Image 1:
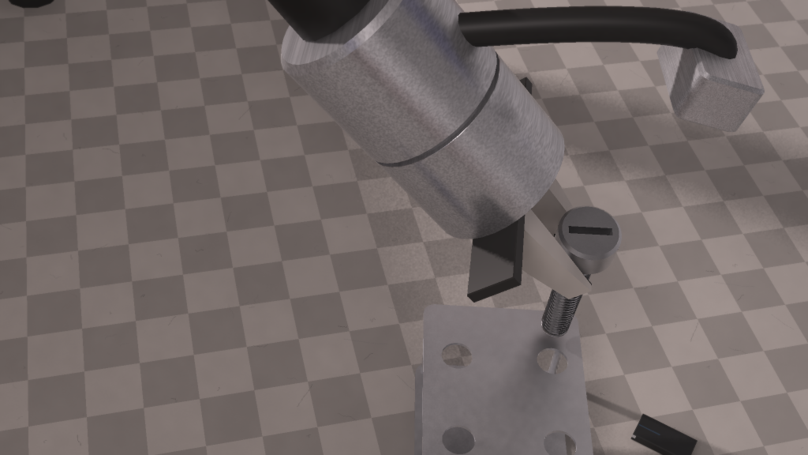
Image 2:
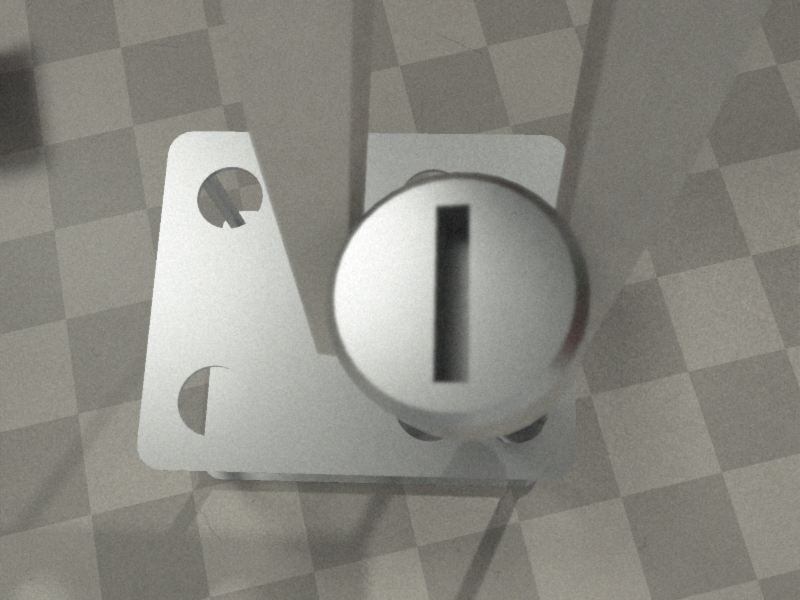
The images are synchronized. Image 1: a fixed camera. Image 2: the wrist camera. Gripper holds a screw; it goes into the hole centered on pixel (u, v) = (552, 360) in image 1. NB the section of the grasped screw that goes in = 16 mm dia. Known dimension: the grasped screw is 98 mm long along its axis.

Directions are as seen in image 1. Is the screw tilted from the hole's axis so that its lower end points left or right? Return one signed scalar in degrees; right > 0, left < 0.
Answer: -2
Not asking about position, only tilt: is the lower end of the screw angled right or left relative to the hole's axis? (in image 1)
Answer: Left
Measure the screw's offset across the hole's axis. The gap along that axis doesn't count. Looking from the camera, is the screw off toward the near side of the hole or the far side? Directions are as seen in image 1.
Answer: Far side
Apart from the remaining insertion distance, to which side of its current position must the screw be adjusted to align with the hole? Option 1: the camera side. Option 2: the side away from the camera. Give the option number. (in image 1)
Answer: 1
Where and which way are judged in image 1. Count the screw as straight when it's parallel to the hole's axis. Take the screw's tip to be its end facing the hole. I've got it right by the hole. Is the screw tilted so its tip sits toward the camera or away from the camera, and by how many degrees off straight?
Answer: Tip away from the camera, 10°
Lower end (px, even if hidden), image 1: (554, 324)
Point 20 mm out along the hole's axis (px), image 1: (559, 338)
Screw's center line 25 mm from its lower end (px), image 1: (562, 303)
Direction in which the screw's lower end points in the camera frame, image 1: [-0.06, 0.53, 0.85]
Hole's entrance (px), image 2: (430, 405)
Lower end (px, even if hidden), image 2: (514, 409)
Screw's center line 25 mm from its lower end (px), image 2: (505, 392)
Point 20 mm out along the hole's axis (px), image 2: (430, 393)
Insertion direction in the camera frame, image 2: [0.03, 0.25, 0.97]
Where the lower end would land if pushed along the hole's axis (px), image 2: (510, 413)
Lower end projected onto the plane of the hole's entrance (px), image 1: (552, 332)
